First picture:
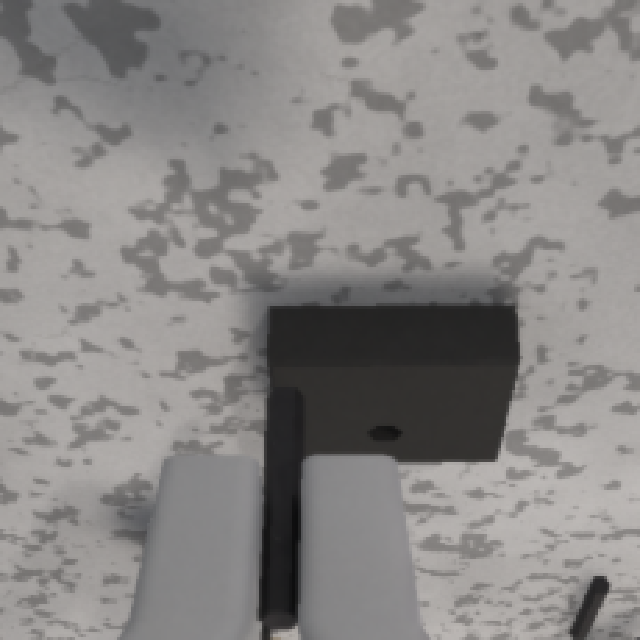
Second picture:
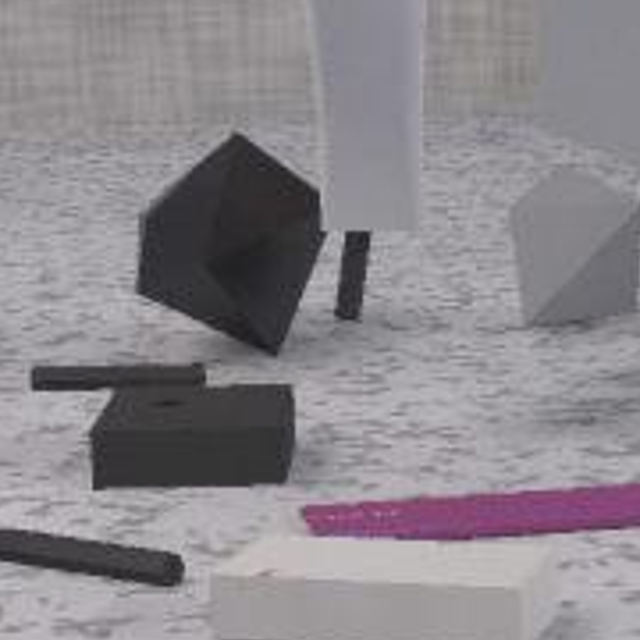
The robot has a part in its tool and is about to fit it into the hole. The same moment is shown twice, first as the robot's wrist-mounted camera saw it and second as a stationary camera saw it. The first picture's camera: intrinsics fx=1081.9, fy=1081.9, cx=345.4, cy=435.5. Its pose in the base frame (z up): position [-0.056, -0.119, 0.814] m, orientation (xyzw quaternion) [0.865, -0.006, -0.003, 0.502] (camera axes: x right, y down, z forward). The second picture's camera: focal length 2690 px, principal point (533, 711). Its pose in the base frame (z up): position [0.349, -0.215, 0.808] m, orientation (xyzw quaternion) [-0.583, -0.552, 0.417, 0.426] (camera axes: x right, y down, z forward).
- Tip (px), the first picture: (285, 395)
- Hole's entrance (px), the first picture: (385, 433)
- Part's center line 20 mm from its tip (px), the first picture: (282, 537)
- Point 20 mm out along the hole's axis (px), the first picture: (387, 562)
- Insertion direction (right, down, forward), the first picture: [0.00, -0.87, 0.50]
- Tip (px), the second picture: (347, 318)
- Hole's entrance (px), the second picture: (167, 403)
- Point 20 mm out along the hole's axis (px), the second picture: (159, 269)
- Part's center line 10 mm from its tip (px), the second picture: (355, 253)
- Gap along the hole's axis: 10.3 mm
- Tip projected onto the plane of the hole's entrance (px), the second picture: (349, 385)
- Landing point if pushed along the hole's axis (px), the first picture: (288, 324)
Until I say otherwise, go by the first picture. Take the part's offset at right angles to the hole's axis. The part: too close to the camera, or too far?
Too close
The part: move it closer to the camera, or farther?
Farther
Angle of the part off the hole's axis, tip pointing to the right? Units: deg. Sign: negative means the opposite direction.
-1
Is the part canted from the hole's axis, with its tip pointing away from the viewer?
Yes
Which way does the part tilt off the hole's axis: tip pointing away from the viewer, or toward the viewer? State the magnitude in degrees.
10° away
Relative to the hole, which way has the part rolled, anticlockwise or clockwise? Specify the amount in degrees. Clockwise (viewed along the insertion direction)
Can't tell exactly from this view: probably between 7° clockwise and 21° anticlockwise. A closer look or another angle would help.
